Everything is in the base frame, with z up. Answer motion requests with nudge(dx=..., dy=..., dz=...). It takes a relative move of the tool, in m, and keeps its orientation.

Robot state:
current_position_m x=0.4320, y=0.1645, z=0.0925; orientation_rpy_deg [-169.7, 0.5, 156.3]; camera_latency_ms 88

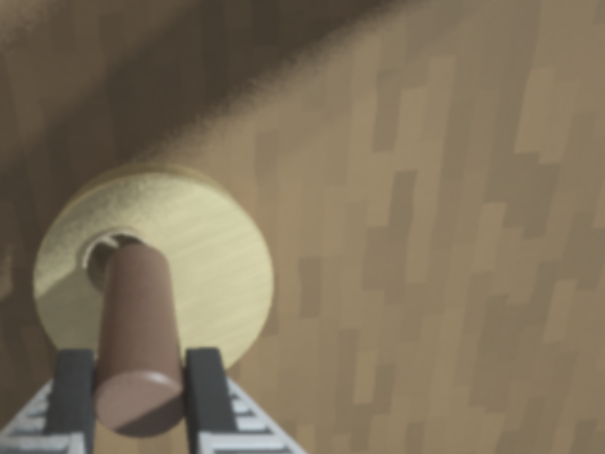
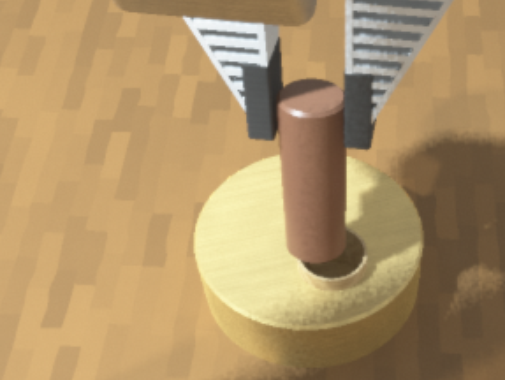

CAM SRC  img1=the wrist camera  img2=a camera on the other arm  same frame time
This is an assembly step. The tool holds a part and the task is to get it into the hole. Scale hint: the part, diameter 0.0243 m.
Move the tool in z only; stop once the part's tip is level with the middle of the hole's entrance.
nudge(dx=0.0000, dy=0.0000, dz=-0.0035)
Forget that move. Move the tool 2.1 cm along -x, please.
nudge(dx=-0.0210, dy=0.0000, dz=0.0000)
